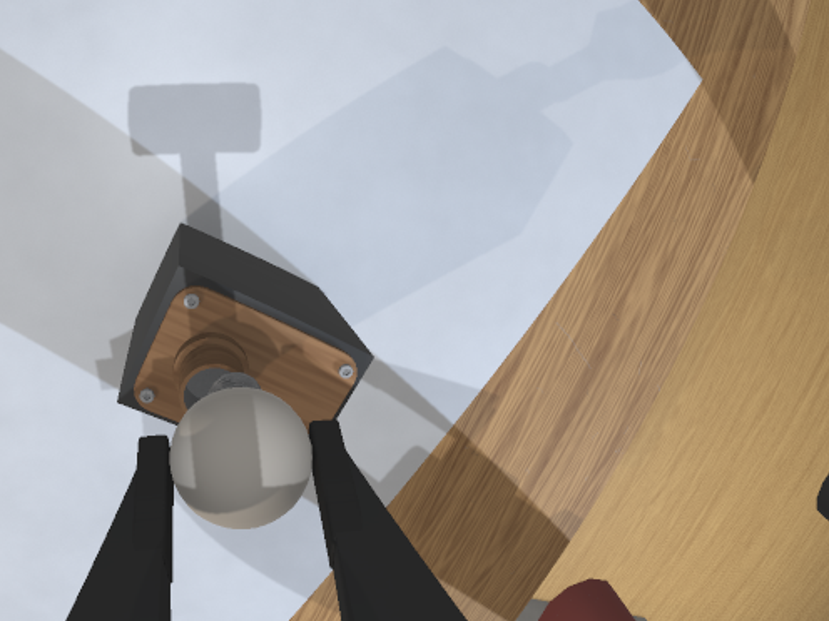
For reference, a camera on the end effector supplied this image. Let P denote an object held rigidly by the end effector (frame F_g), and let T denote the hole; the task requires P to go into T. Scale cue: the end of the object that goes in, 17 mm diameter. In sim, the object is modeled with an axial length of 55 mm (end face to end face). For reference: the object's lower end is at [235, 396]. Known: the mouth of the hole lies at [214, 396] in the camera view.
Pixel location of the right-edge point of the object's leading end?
[260, 393]
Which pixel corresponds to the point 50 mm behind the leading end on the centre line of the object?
[243, 483]
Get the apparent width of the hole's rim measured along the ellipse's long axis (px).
61 px
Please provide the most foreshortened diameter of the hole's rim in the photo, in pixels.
55 px
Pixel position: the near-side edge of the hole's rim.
[209, 368]
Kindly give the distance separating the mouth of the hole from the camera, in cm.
18.8 cm
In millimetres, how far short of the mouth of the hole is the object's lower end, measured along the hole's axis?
1.5 mm
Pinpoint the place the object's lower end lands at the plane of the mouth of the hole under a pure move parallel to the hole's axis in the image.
[235, 394]
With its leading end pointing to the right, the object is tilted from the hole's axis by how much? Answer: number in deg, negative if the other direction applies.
2
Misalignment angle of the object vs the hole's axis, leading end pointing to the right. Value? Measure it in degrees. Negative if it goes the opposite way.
2
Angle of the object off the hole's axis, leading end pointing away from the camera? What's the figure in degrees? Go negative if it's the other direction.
1
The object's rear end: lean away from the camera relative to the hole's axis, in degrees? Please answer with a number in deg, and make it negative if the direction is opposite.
-1
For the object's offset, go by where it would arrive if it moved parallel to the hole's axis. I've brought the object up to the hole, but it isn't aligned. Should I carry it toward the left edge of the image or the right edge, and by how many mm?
The left edge, 6.3 mm
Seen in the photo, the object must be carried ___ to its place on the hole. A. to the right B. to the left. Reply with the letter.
B
